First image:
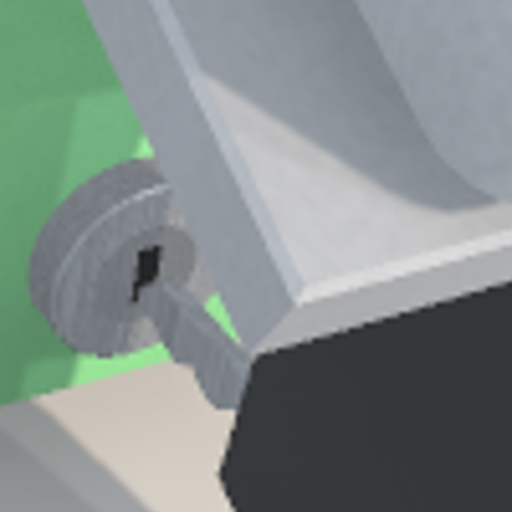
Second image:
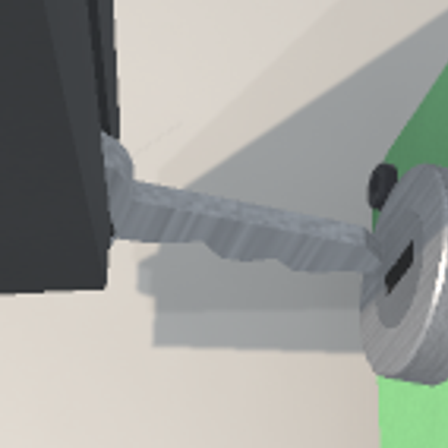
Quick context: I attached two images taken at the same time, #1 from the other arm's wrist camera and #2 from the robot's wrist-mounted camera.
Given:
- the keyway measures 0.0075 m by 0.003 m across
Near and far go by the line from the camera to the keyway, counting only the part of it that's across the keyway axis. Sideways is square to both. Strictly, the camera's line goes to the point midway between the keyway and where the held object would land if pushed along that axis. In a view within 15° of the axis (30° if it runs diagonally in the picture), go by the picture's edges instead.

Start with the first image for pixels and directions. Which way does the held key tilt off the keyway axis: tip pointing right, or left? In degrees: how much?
left, 1°

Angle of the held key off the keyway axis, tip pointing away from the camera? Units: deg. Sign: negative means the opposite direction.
-1

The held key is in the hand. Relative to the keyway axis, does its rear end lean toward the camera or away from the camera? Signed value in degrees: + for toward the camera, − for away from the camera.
-1

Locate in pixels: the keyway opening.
(146, 274)

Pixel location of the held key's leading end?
(149, 291)

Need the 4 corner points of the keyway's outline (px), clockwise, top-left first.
(139, 250), (162, 244), (153, 298), (130, 304)

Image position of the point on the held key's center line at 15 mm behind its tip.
(223, 374)

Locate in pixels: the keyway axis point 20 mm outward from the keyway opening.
(243, 386)

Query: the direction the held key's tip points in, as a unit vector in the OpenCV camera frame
[-0.47, -0.52, 0.71]

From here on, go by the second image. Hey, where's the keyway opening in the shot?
(399, 269)

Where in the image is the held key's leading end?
(377, 258)

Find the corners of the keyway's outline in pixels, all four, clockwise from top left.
(412, 239), (414, 262), (386, 298), (385, 275)

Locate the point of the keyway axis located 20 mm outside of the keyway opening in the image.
(219, 232)

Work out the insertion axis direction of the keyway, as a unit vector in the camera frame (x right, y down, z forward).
[0.90, 0.18, 0.40]

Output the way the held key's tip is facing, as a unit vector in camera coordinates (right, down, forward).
[0.90, 0.16, 0.41]

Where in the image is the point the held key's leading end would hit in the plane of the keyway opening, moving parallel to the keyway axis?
(398, 262)

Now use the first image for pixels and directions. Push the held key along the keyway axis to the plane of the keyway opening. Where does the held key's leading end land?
(138, 278)

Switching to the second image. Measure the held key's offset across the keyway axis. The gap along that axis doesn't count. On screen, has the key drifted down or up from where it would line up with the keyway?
Up
